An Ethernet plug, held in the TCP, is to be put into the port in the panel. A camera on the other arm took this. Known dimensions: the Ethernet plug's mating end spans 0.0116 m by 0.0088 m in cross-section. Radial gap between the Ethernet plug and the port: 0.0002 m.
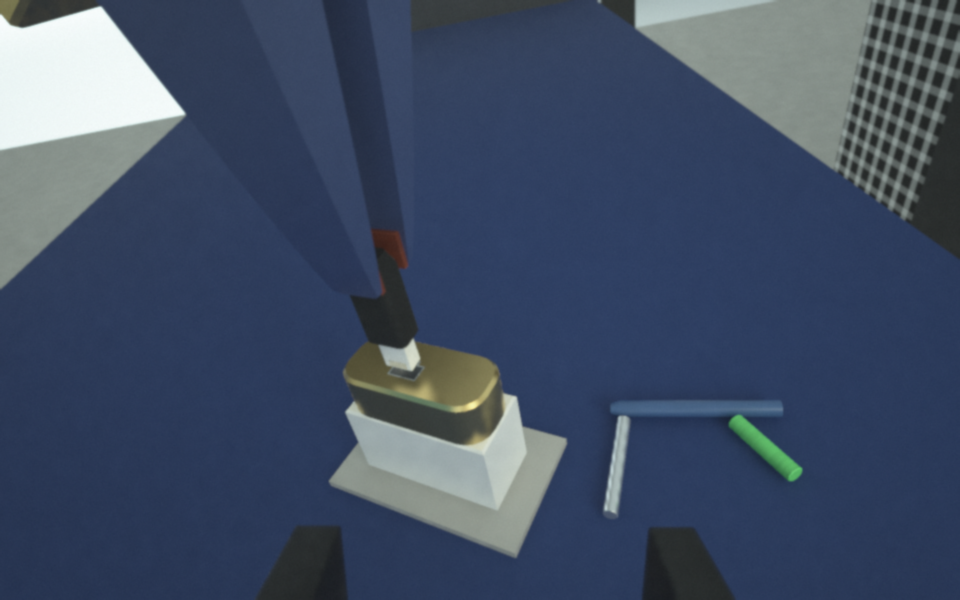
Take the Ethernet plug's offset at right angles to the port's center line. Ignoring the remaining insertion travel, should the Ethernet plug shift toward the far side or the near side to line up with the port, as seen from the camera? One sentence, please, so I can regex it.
It should shift toward the far side.
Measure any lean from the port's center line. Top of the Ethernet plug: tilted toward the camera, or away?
Toward
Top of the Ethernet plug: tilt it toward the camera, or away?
Away
